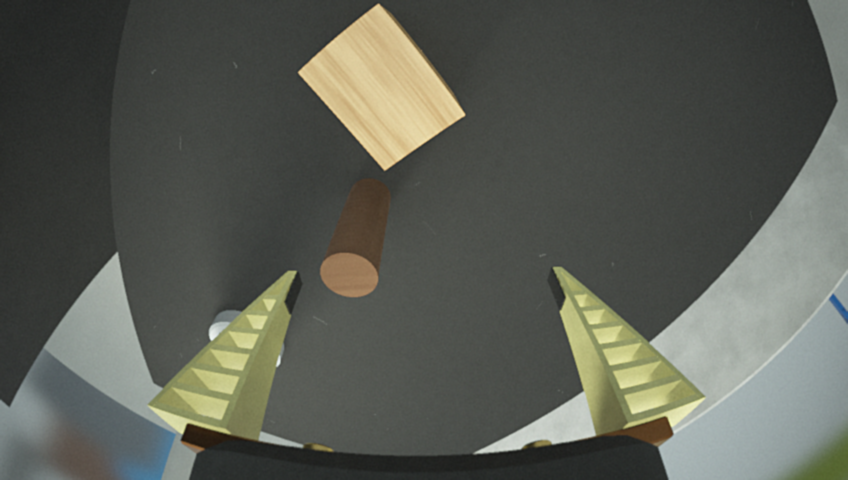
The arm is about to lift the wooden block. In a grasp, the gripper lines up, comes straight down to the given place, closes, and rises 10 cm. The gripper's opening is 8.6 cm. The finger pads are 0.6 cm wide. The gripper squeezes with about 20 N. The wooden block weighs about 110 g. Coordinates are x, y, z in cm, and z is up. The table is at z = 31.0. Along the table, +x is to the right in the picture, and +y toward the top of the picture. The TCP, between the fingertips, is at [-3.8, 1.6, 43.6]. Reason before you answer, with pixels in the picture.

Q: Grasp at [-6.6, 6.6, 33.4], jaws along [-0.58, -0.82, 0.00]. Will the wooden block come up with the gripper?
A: Open fingertips: [333, 141] and [416, 16]
Their height above the table: 2.4 cm
Way in: clear.
The fingers overlap it by 3.6 cm from their tips.
Width at the pads: 4.9 cm
Once gripped, the pads press on it about 15° from head-on.
Weight: about 110 g
Center of mass: [387, 81], 0.8 cm horizontally from the middle of where it's gripped
The pads can hold that.
Answer: Yes
